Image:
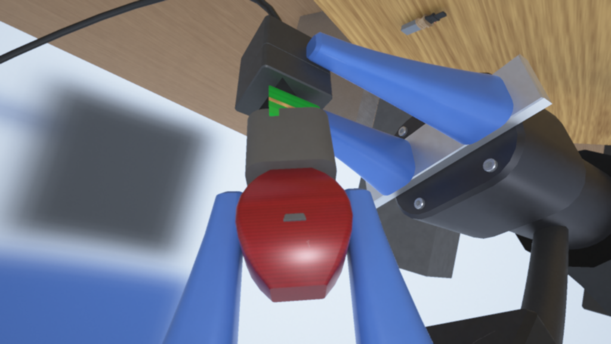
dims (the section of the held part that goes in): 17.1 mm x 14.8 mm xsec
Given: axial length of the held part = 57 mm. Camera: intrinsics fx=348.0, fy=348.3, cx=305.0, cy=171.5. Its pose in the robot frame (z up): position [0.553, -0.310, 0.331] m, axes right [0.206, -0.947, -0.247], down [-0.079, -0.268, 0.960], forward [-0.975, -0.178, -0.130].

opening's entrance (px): [283, 104]
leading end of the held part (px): [287, 106]
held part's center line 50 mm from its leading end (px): [296, 262]
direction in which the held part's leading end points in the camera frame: [-0.07, -0.78, 0.63]
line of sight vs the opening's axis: 45.5 deg
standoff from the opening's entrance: 2.6 mm
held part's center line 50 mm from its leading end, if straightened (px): [284, 271]
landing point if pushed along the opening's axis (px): [287, 100]

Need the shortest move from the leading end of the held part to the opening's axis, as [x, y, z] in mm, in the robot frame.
[-1.5, 0.8, 1.0]

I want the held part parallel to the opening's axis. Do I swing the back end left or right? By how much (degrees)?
left, 2.8 deg

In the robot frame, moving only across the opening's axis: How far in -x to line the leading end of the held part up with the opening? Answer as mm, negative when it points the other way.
1.5

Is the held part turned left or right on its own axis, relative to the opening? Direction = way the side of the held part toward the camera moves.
left

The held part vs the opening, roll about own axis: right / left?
left

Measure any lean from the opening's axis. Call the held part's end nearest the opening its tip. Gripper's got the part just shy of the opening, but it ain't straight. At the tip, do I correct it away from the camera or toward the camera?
Toward

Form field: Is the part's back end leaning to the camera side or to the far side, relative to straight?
The back end leans 5.7° to the camera side.

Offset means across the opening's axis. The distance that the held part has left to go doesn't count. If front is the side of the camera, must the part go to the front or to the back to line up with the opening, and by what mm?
To the back, 1.6 mm.

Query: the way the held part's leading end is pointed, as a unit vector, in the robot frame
[-0.57, 0.17, -0.81]

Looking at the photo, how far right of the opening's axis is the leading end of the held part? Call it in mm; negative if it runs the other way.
1.2

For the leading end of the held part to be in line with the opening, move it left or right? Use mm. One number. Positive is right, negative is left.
-1.2
